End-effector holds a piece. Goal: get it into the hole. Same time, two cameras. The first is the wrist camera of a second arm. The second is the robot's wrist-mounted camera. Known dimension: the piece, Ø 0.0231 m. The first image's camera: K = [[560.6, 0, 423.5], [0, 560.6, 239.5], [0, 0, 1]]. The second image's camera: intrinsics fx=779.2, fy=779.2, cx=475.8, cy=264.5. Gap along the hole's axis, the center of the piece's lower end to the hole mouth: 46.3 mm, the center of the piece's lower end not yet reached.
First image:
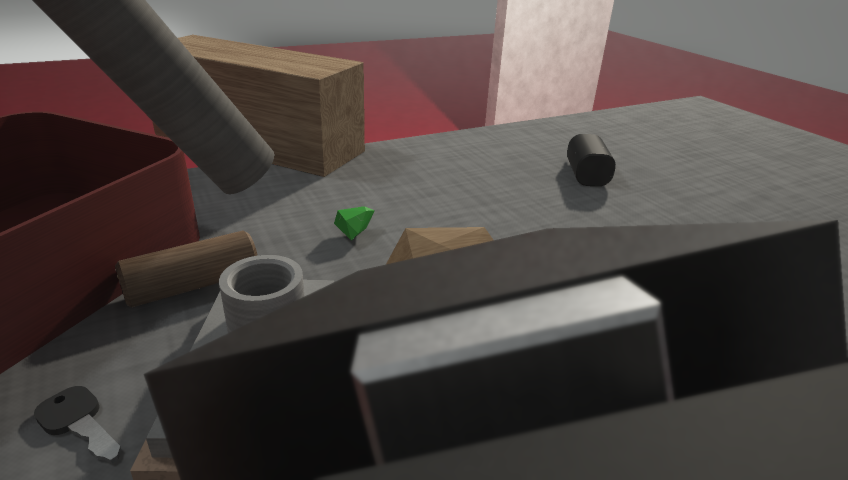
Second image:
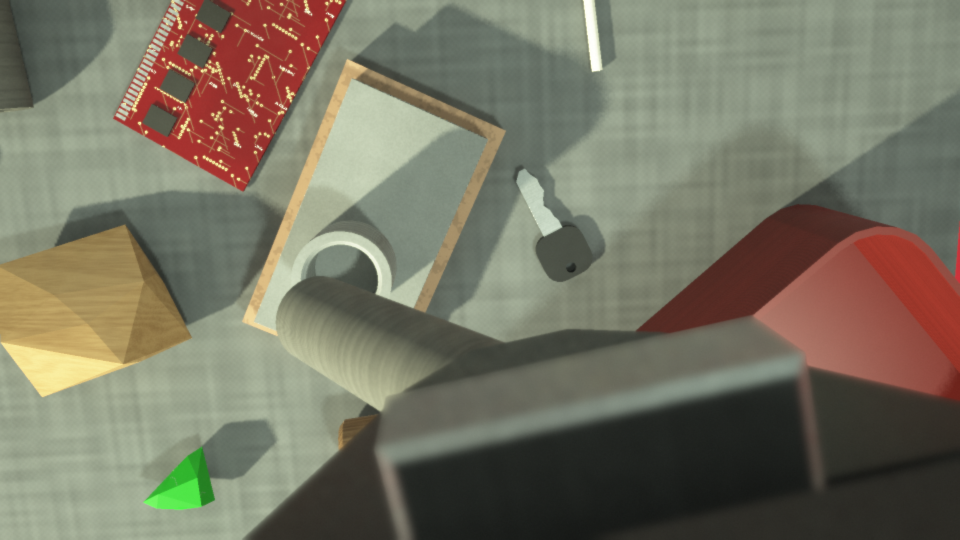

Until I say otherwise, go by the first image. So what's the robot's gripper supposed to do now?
Swing the piece's rear end 32 deg right and 6 deg to the far side, pivoting on its tip. Then slide it straight in.
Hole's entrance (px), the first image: [261, 276]
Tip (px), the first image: [247, 170]
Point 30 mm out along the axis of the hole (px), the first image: [252, 210]
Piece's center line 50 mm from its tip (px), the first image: [141, 54]
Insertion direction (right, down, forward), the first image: [-0.04, 0.86, 0.51]
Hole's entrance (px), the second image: [341, 280]
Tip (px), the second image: [317, 318]
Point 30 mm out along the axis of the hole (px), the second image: [327, 303]
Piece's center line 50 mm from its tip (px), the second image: [409, 364]
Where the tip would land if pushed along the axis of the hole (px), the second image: [341, 280]
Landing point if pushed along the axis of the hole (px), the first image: [261, 276]
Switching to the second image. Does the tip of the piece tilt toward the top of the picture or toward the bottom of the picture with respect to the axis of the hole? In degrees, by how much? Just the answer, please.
Down, 2 deg
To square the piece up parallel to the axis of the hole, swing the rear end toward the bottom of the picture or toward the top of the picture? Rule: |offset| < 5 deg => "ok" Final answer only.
ok
